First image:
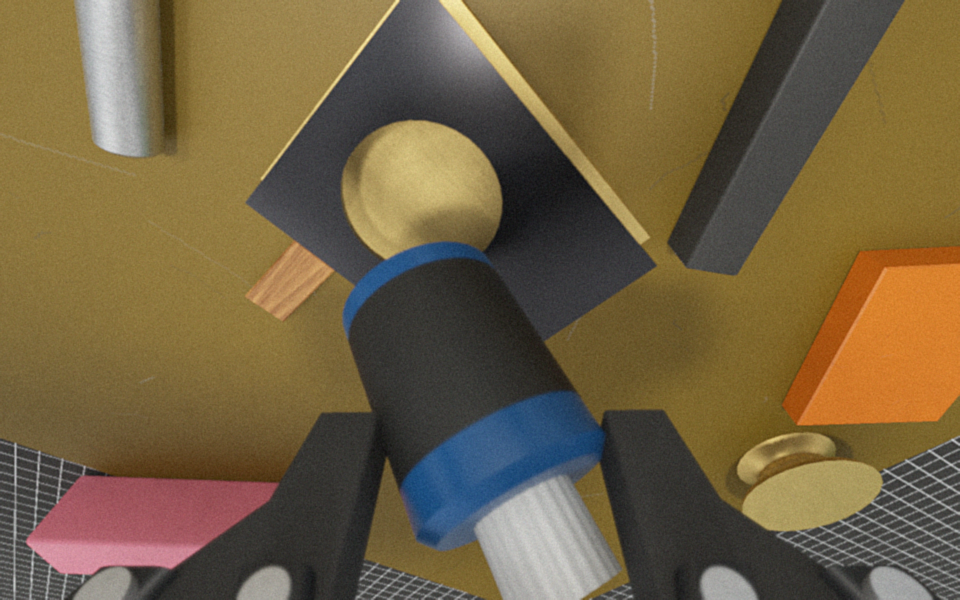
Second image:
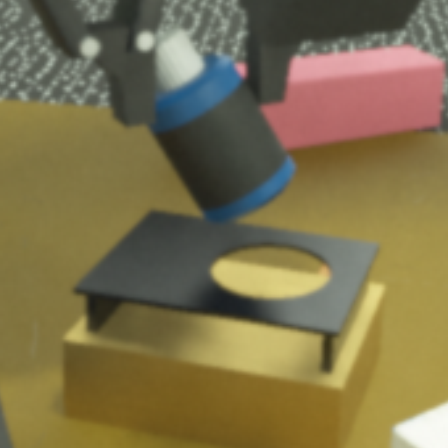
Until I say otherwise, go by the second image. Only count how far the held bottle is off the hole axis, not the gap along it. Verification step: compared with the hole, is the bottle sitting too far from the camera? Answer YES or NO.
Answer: YES

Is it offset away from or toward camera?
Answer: Away

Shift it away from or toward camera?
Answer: Toward

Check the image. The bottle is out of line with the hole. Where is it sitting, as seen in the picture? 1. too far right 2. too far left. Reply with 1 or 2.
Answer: 2

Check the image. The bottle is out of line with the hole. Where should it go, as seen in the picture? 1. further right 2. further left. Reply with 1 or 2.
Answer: 1

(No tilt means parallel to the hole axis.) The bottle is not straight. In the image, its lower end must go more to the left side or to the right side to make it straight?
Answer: left
